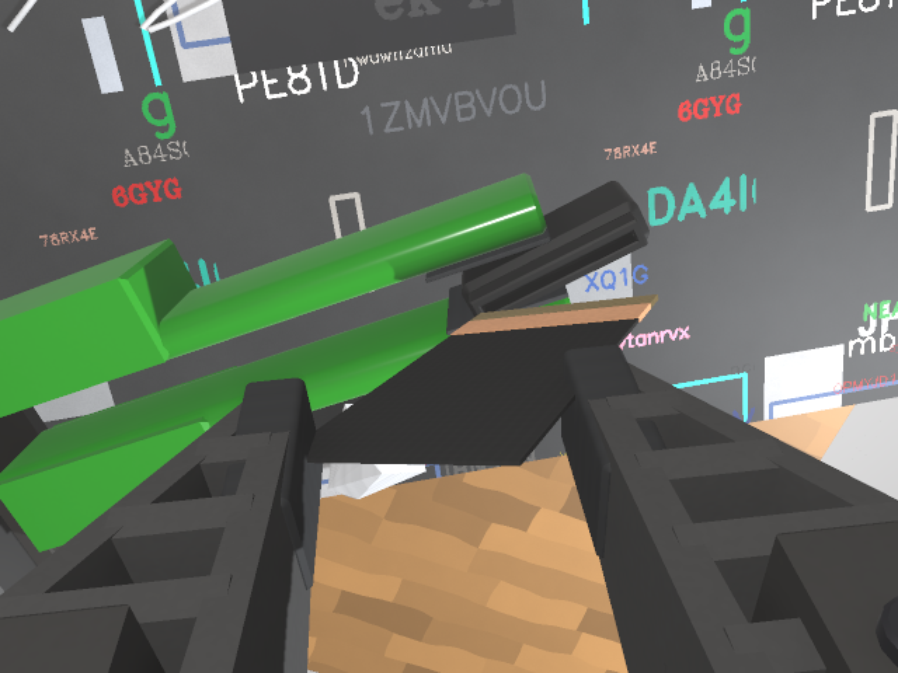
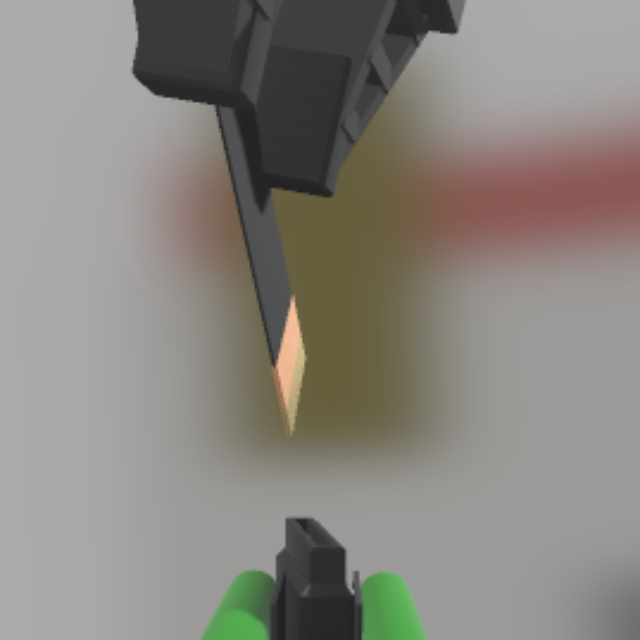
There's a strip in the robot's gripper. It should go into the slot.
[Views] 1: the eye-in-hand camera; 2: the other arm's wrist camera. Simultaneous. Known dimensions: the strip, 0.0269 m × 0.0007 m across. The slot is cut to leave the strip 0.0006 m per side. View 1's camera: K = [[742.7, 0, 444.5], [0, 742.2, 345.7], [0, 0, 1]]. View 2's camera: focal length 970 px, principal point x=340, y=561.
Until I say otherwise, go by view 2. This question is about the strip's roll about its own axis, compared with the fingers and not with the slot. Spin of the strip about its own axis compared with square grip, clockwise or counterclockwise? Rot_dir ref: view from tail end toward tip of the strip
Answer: Counterclockwise

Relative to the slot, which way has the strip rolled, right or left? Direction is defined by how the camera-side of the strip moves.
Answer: Left

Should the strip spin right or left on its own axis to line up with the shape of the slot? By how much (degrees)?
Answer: 13° right

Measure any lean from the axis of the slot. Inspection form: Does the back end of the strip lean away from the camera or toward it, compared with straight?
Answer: The back end leans 24° toward the camera.

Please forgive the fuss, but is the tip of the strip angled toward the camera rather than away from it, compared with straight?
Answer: No
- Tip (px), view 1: x=563, y=306
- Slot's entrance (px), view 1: x=557, y=275
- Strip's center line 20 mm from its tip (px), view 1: x=508, y=355
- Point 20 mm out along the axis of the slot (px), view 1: x=571, y=320
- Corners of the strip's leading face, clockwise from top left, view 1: x=483, y=312, x=654, y=294, x=655, y=299, x=484, y=317
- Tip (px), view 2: x=296, y=394
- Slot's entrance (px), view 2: x=312, y=530
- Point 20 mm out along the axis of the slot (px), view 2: x=313, y=394
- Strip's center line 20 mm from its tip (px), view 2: x=268, y=257
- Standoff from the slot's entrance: 1.99 cm
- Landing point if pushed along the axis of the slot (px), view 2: x=296, y=530
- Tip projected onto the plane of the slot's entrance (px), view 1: x=550, y=262

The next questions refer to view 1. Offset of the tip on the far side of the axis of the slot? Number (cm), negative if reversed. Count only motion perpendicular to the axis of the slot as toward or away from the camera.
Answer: -0.24
